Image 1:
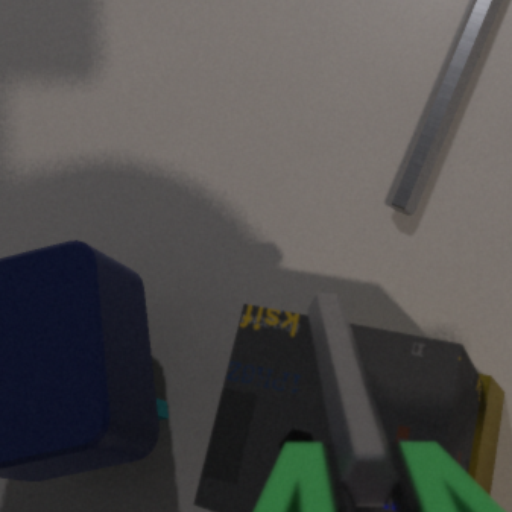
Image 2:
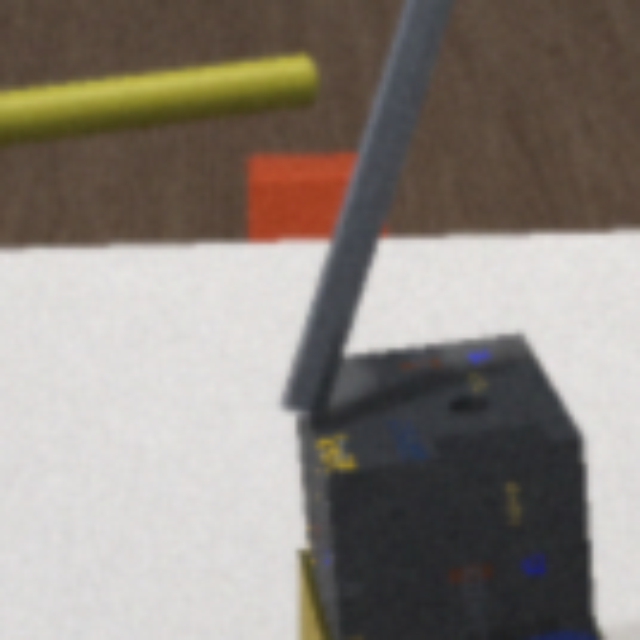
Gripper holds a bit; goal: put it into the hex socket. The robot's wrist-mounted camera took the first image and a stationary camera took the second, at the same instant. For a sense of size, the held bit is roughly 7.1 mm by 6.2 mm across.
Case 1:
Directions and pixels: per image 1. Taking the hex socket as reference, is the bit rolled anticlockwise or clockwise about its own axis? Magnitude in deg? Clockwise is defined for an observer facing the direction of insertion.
Anticlockwise, 10°
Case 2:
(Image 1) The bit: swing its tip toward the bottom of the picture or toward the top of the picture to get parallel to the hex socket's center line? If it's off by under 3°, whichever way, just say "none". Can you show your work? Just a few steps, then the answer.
Tip at [326, 309]
50 mm back along its center line: [348, 397]
If it were straight, that would be at [251, 222]
The difference has a component of 165.6 px toward the bottom of the picture
At about 6.67 px/mm, that's 165.6 / 6.67 = 24.8 mm
Its rear end leans asin(24.8 / 50) = 30° that way, so its tip points toward the top of the picture
Answer: Down
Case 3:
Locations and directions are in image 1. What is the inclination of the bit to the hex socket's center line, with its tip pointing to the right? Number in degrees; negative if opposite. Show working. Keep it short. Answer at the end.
Tip at [326, 309]
50 mm back along its center line: [348, 397]
If it were straight, that would be at [251, 222]
The difference has a component of 81.2 px to the right
At about 6.54 px/mm, that's 81.2 / 6.54 = 12.4 mm
Its rear end leans asin(12.4 / 50) = 14° that way, so its tip points to the left
Answer: -14
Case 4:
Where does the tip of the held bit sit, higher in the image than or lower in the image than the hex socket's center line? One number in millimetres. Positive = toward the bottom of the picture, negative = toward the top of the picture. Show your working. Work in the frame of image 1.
Tip at [326, 309], hex socket at [297, 448]
Gap along the axis ≈ 1.9 mm
Pushed straight in, it lands at [328, 311]
Its miss has a component of 135.2 px toward the top of the picture
Scale that way ≈ 5.49 px/mm
Offset = 135.2 / 5.49 = 24.6 mm
Answer: -24.6
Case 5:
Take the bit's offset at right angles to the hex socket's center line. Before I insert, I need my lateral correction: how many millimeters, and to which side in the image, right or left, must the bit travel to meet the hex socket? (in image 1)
6.3 mm, left
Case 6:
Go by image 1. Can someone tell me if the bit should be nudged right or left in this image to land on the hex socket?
It should be nudged left.
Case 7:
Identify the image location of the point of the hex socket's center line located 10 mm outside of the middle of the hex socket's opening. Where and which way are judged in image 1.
[283, 439]
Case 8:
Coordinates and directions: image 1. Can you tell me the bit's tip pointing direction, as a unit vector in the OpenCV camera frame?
[-0.01, -0.01, 1.00]
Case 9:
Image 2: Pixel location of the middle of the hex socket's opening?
[470, 405]
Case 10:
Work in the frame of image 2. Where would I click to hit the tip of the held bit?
[300, 415]
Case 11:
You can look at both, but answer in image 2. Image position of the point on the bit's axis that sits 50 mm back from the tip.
[400, 96]
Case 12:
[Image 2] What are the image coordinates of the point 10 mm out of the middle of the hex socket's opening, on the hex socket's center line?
[465, 342]
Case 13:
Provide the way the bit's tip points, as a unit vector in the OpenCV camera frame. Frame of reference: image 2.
[-0.30, 0.93, -0.22]
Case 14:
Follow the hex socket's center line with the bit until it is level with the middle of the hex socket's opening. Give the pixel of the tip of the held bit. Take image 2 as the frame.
[301, 427]
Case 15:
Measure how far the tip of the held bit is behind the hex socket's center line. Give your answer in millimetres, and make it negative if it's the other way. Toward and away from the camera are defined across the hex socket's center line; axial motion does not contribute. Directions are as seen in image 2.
-3.0
